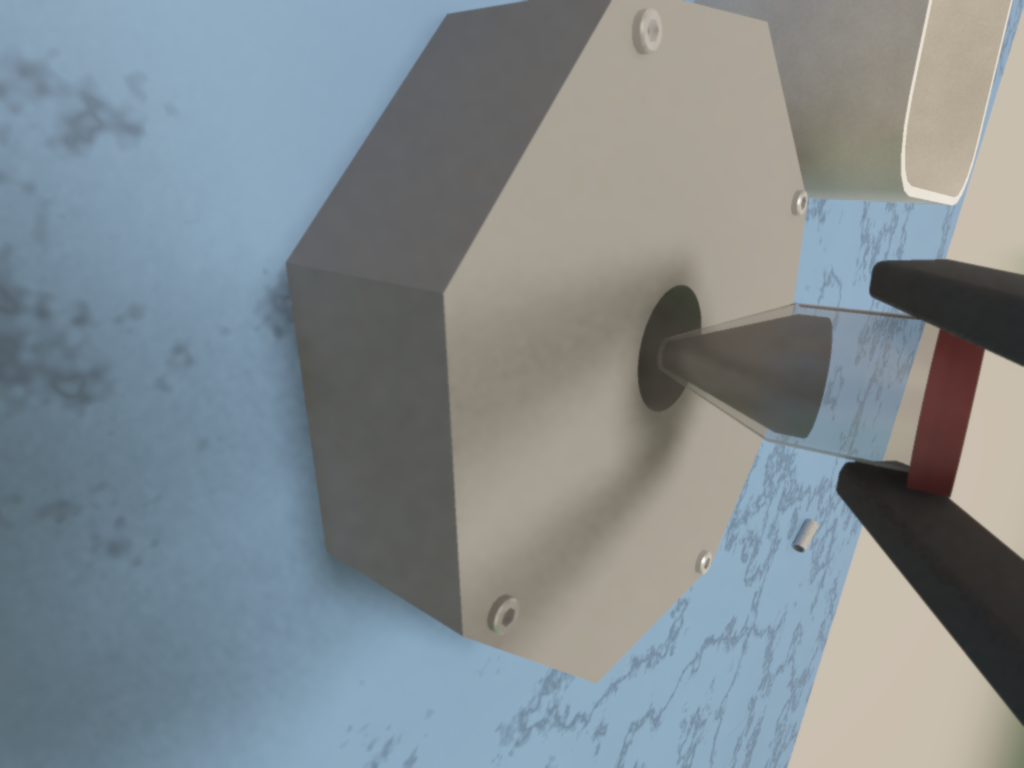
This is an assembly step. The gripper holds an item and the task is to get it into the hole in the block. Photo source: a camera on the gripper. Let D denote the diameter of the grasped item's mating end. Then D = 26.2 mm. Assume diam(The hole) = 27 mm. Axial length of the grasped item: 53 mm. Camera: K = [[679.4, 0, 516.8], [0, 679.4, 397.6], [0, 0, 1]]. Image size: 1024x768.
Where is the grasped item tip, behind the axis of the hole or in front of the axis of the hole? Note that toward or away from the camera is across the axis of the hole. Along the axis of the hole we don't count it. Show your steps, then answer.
Leading end at [663, 354], hole at [671, 349]
Gap along the axis ≈ 0.5 mm
Pushed straight in, it lands at [661, 353]
Its miss has a component of 8.6 px toward the viewer
Scale that way ≈ 2.2 px/mm
Offset = 8.6 / 2.2 = 3.9 mm
So: In front
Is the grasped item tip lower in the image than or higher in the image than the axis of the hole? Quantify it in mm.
Lower, 1.3 mm
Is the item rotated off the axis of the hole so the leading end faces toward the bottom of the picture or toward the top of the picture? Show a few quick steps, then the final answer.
Leading end at [663, 354]
50 mm back along its center line: [948, 399]
If it were straight, that would be at [942, 413]
The difference has a component of 14.7 px toward the top of the picture
At about 6.21 px/mm, that's 14.7 / 6.21 = 2.4 mm
Its rear end leans asin(2.4 / 50) = 3° that way, so its leading end points toward the bottom of the picture
So: Down
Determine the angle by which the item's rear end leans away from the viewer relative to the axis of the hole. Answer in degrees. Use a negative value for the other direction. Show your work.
If it were straight, the item would be seen about 63° from end-on
It's seen about 69° from end-on
Its rear end leans 69 - 63 = 6° away from the viewer, so its leading end points toward the viewer
So: +6
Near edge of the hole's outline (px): [641, 342]
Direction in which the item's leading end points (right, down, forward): [-0.82, -0.19, 0.54]
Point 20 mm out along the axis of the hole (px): [765, 368]
